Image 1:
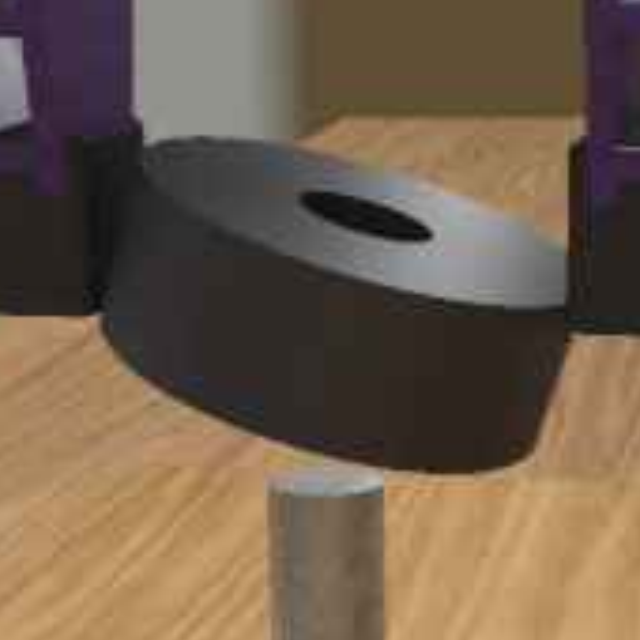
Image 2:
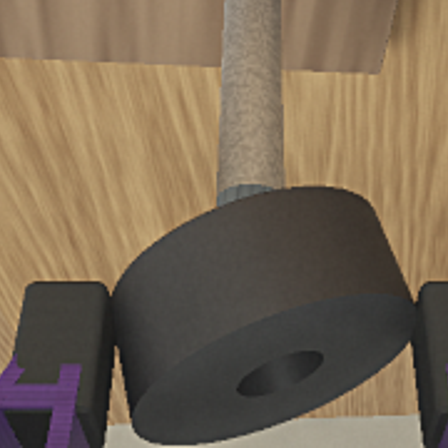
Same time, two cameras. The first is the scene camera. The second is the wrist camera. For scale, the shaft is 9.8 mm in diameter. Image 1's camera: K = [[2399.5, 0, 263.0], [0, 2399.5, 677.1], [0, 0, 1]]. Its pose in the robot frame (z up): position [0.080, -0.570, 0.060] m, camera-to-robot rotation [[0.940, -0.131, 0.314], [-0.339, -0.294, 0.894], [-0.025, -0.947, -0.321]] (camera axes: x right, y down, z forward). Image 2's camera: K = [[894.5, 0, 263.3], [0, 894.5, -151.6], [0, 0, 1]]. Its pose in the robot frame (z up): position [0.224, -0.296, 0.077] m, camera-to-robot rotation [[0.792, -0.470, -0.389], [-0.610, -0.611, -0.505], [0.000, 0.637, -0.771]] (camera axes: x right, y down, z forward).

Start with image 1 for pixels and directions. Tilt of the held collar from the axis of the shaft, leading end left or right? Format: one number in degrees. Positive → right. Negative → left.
-17

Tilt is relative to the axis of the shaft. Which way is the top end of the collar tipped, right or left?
It's tipped right.

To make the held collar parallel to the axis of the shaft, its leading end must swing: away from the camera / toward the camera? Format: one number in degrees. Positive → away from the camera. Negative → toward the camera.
-7
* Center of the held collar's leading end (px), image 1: x=318, y=378
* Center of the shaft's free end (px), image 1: x=325, y=480
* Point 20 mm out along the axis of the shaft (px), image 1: x=321, y=239
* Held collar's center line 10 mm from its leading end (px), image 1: x=352, y=263
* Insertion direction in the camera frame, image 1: [0.03, 0.95, 0.32]
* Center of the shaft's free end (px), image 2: x=250, y=202
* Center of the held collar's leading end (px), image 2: x=247, y=265
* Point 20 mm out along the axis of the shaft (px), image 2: x=248, y=354
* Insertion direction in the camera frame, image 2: [0.00, -0.64, 0.77]
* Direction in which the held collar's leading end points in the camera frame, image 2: [-0.31, -0.62, 0.72]
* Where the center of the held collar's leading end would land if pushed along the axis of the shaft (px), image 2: x=248, y=203
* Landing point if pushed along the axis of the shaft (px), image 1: x=320, y=482
